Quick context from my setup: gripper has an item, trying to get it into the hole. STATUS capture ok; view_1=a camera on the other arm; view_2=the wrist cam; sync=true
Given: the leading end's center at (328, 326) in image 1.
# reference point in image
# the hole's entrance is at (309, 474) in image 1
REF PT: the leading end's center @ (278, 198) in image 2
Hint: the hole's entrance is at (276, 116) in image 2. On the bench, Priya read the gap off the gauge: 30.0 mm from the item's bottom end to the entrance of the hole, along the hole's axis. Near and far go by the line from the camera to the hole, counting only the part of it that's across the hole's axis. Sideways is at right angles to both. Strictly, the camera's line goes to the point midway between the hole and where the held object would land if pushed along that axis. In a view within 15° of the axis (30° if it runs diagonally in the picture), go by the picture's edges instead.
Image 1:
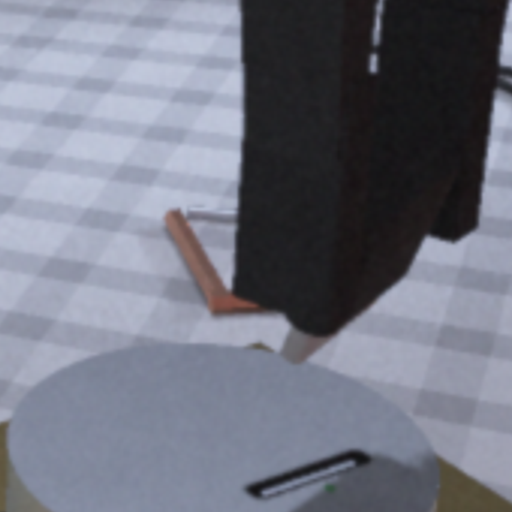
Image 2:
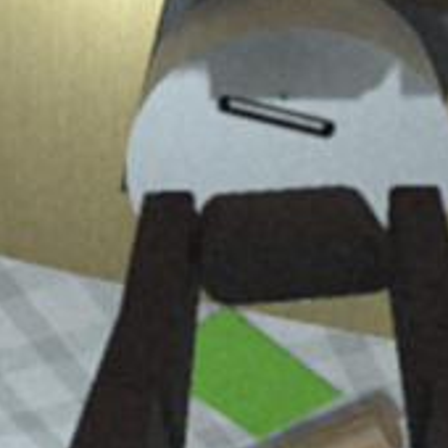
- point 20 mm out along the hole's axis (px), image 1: (319, 375)
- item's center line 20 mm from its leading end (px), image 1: (369, 240)
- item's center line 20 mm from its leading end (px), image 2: (291, 238)
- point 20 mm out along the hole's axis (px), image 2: (277, 170)
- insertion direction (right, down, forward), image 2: [-0.02, -0.61, 0.79]
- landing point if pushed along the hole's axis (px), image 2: (278, 112)
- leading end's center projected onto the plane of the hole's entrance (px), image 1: (313, 476)

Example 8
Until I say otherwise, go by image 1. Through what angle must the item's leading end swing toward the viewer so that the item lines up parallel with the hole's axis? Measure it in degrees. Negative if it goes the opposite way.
14

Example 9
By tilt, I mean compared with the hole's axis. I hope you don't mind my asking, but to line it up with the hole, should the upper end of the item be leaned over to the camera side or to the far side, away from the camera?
Far side

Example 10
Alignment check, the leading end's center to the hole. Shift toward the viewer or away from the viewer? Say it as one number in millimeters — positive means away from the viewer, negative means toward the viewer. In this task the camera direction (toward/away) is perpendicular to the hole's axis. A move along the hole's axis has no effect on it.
0.6

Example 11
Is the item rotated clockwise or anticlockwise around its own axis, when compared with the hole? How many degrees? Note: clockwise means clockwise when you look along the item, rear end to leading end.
18° anticlockwise

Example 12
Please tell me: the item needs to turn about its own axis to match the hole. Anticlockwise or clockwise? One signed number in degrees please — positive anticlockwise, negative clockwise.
-18

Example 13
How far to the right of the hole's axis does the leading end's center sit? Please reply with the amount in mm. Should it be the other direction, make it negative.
0.7

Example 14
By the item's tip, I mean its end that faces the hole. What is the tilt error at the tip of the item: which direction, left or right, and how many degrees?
Left, 13°

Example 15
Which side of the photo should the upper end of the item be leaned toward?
The left.
